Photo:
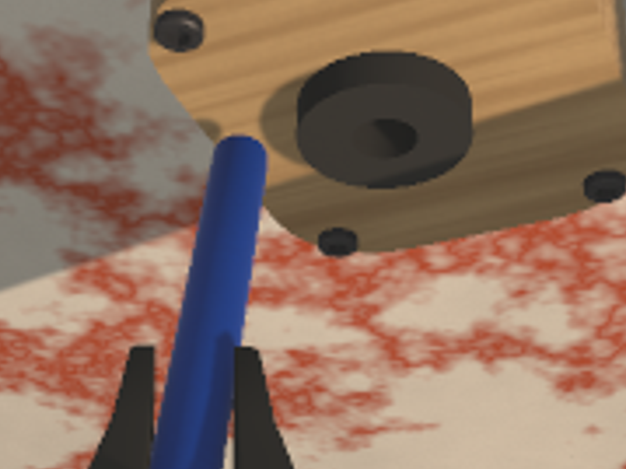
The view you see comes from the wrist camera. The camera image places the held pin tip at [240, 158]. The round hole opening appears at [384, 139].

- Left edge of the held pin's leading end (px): [212, 157]
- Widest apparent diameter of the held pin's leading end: 56 px
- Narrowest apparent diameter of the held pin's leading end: 47 px
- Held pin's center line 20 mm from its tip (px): [219, 274]
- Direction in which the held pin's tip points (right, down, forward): [0.06, -0.63, 0.78]
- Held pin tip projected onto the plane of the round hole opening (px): [240, 148]
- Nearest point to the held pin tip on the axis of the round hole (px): [384, 149]
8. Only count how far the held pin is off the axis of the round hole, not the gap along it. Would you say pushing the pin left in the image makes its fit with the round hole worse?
Yes
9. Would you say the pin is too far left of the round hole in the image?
Yes
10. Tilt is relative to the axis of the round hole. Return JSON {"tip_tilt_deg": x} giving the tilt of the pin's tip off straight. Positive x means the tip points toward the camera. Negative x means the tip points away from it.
{"tip_tilt_deg": -22}
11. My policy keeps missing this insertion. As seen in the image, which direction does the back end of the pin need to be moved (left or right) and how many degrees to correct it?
Right, 3 degrees
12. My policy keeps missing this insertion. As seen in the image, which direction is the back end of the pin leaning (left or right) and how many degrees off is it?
Left, 3 degrees
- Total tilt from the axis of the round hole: 22 deg
